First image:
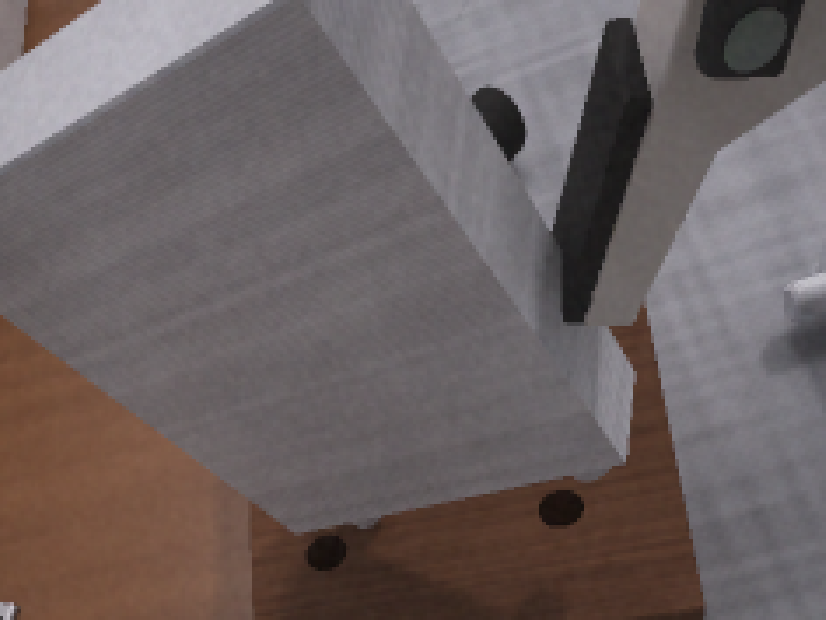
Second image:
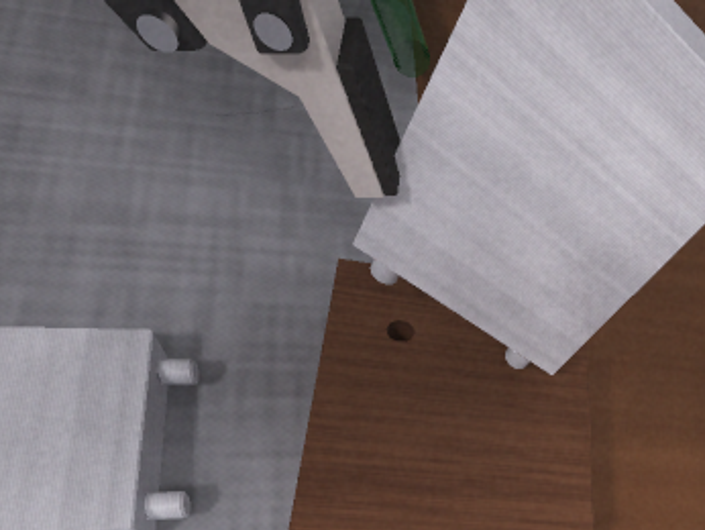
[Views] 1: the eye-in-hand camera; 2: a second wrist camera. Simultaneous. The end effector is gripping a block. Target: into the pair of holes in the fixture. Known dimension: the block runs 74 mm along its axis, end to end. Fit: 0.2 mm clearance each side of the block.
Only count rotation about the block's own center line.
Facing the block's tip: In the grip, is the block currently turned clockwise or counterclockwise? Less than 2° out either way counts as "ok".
Counterclockwise

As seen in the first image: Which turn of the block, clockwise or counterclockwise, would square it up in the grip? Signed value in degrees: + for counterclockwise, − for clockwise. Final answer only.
12
